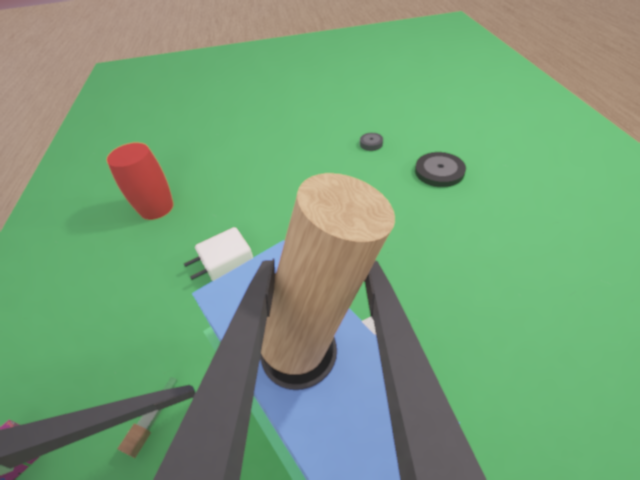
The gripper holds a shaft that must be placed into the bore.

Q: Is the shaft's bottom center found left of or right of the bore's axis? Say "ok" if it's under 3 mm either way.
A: ok
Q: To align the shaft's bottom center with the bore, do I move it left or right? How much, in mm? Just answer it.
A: Right, 2 mm
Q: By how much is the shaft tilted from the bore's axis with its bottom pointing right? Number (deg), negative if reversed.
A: -19
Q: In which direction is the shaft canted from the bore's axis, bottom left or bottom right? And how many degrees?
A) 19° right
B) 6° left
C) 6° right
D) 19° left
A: D
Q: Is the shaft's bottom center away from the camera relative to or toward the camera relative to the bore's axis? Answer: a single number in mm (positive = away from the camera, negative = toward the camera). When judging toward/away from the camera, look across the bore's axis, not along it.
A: -3
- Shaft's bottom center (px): (292, 341)
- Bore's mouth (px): (298, 349)
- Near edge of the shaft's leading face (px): (300, 373)
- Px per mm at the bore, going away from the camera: 1.9
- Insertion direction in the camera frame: [0.07, 0.67, 0.74]
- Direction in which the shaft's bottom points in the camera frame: [-0.25, 0.69, 0.68]
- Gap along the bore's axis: 14 mm
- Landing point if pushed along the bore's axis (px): (296, 355)
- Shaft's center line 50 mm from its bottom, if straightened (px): (273, 272)
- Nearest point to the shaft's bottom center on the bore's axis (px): (294, 335)
